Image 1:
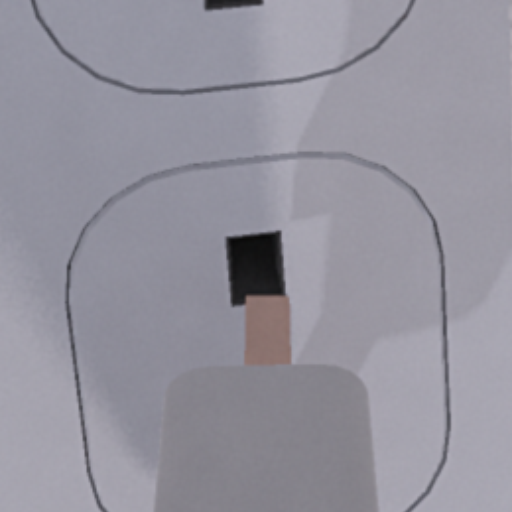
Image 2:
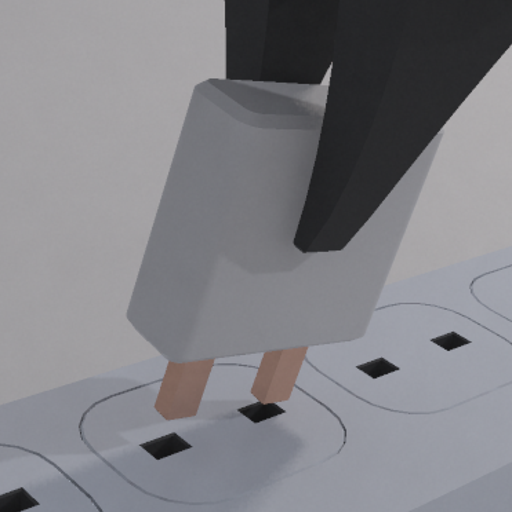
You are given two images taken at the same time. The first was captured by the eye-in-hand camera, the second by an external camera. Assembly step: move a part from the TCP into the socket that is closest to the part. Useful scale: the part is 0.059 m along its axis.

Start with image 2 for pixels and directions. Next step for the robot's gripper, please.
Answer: Swing the part's tail end 11 degrees left, pivoting on its leading end. Twist it 2 degrees counterclockwise, as seen from its tail end. Shift the part 0.001 m left and 0.001 m toward the camera. Then slide it straight in.
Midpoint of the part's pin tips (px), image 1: (271, 406)
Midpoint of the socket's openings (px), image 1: (264, 366)
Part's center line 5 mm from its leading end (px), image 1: (271, 450)
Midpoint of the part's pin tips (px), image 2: (222, 405)
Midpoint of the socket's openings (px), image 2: (215, 427)
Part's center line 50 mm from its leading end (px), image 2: (310, 153)
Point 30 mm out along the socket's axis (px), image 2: (233, 279)
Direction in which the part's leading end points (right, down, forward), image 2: [-0.31, 0.86, 0.41]
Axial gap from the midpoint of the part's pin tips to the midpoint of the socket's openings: 0.004 m
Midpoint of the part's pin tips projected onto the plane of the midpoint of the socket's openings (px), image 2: (220, 425)
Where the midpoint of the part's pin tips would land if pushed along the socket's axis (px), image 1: (267, 378)
